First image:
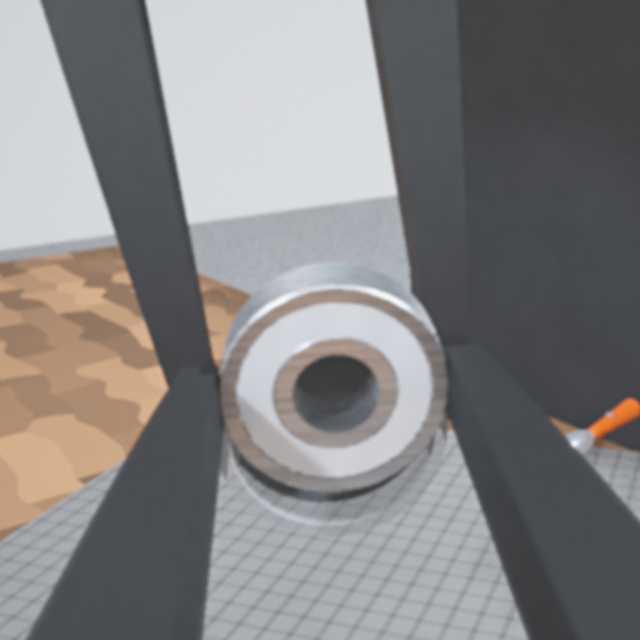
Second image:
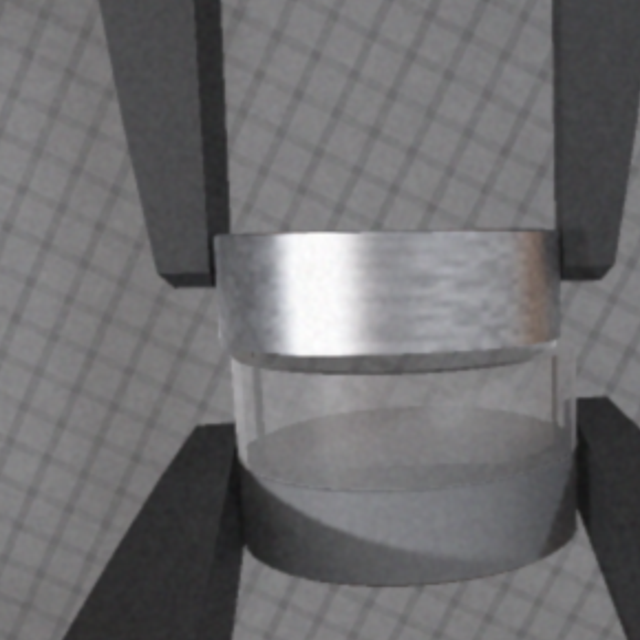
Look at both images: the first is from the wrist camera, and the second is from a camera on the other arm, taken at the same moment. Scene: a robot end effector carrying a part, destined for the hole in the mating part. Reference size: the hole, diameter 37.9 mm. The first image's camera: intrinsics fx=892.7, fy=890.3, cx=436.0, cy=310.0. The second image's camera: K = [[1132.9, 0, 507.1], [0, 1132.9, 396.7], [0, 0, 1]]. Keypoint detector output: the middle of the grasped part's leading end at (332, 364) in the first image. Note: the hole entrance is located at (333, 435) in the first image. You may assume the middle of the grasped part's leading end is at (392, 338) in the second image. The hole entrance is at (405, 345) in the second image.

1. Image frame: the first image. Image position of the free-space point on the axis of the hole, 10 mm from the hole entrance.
(337, 460)

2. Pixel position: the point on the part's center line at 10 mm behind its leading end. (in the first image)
(335, 389)

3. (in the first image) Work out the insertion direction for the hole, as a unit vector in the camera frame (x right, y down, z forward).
[-0.17, -0.30, 0.94]

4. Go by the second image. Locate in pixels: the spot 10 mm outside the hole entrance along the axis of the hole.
(402, 265)

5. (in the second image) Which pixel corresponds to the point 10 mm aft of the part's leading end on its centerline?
(390, 248)

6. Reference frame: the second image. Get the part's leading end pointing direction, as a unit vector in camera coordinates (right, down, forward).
[0.02, 0.99, 0.13]

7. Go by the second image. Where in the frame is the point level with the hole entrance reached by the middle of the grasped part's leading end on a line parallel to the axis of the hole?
(394, 365)

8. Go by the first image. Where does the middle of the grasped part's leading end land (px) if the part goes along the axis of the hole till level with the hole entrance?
(331, 358)

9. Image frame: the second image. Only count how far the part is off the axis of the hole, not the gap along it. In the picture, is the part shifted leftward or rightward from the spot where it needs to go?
It's shifted leftward.

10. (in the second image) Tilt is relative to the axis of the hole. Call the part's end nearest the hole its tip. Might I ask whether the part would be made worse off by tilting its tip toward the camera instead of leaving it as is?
Yes

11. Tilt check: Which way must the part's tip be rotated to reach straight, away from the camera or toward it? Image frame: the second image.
The tip must be rotated 4° away from the camera.

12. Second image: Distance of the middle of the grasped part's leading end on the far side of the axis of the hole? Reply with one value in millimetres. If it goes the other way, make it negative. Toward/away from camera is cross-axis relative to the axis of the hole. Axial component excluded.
-15

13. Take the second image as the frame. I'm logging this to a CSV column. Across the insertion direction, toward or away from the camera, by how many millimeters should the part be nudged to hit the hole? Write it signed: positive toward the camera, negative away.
-15

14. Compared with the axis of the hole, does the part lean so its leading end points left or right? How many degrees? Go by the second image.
Left, 1°
